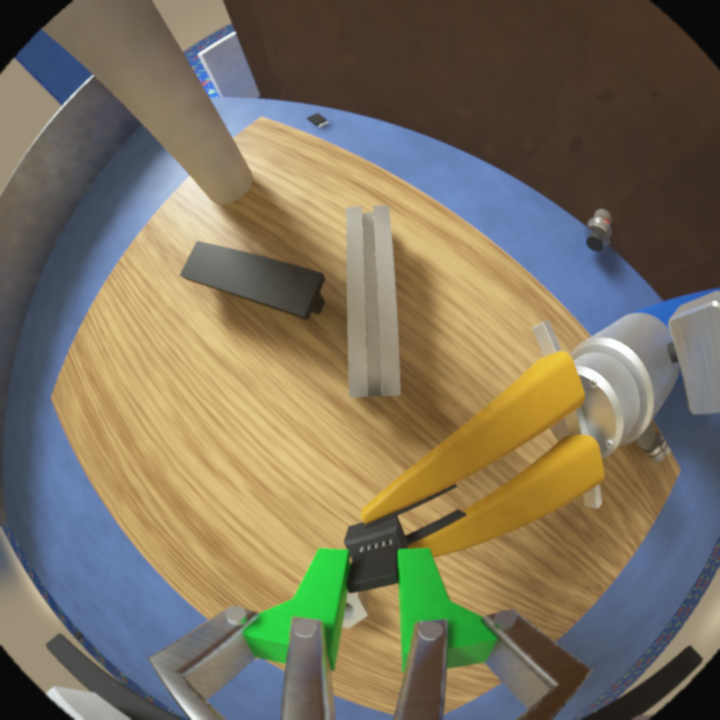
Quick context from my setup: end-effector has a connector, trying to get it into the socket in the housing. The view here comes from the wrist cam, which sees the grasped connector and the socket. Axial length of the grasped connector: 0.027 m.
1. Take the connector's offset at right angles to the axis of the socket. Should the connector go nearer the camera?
No
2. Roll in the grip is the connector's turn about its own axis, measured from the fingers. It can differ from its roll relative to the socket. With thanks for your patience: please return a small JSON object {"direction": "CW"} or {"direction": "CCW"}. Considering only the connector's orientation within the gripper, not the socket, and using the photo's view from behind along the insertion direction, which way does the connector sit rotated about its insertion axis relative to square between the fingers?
{"direction": "CCW"}
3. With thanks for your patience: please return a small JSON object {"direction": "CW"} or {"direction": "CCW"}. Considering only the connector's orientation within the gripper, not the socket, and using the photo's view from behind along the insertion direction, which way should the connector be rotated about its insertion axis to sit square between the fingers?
{"direction": "CW"}
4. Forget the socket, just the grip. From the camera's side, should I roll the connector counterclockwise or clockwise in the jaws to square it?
clockwise
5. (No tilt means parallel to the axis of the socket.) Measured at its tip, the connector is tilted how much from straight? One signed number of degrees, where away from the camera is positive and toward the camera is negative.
+2.4°
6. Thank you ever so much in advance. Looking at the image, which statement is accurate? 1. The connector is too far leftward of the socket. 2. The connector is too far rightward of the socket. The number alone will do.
2
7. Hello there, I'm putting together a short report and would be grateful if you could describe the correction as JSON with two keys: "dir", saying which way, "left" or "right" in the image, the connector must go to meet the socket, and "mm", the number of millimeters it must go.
{"dir": "left", "mm": 1}
